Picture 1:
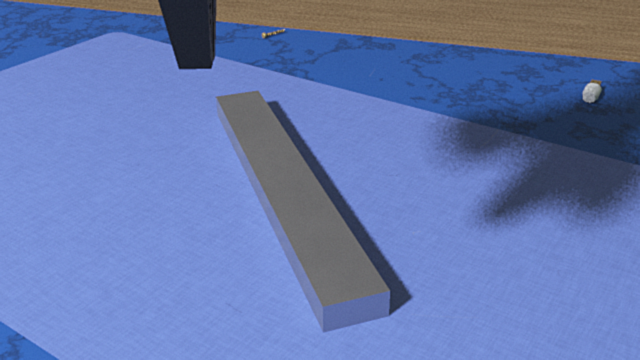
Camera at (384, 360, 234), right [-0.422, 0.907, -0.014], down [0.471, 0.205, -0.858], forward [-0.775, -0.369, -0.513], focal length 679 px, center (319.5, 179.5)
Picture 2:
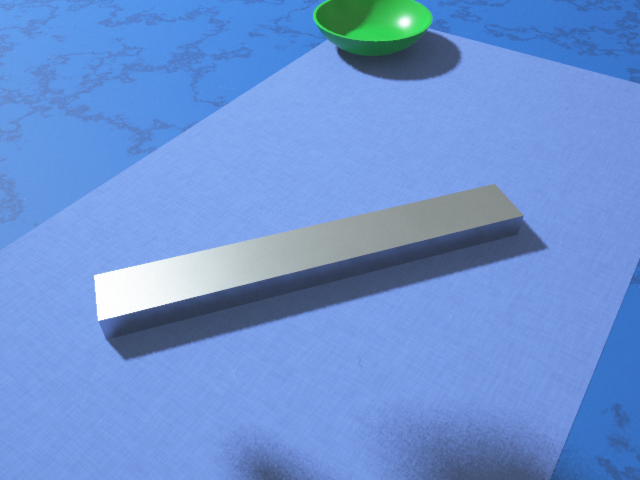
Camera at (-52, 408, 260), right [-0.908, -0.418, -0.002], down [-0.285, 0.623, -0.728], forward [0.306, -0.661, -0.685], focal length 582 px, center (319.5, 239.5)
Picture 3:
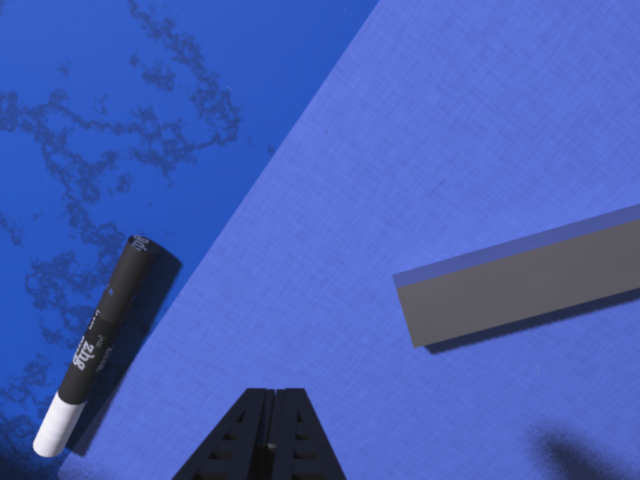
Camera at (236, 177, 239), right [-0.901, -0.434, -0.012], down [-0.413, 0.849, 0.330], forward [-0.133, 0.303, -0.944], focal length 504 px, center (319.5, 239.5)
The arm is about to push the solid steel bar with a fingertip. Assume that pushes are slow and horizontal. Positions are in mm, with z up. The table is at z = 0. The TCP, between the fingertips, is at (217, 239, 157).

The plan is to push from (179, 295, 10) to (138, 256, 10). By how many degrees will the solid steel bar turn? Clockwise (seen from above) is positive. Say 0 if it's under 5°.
0
